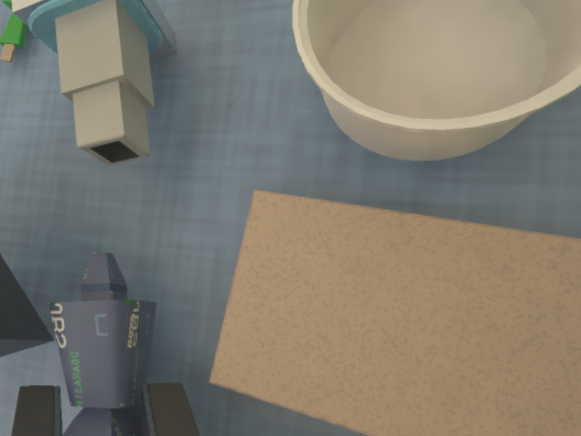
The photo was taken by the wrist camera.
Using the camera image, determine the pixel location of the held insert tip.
(103, 253)

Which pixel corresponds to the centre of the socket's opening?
(115, 152)

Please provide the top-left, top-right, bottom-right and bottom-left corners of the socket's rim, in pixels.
(89, 148), (119, 140), (140, 156), (112, 162)

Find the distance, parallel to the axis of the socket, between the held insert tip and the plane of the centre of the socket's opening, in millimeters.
23.1 mm

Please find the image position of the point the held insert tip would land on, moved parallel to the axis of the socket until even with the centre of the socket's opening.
(95, 166)

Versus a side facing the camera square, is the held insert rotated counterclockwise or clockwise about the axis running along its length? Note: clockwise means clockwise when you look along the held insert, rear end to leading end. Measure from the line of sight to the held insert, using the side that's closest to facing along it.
counterclockwise

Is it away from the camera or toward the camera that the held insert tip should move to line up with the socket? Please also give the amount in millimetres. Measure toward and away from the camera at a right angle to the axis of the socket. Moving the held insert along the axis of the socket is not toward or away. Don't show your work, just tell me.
9.9 mm toward

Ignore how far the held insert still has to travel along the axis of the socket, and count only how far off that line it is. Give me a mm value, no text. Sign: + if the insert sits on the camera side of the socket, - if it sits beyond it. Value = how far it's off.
-9.9

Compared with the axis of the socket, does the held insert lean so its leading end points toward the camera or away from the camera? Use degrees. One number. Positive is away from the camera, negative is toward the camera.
-1.4

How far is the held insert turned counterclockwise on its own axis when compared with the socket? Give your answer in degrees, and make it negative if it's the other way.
-3.8

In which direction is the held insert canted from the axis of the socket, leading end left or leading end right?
right

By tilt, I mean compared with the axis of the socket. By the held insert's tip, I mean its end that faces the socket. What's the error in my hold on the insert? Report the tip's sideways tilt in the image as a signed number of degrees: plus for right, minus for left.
3.1°

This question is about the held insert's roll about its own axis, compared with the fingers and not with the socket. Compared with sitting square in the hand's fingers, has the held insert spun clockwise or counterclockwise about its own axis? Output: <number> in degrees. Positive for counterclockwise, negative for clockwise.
22.3
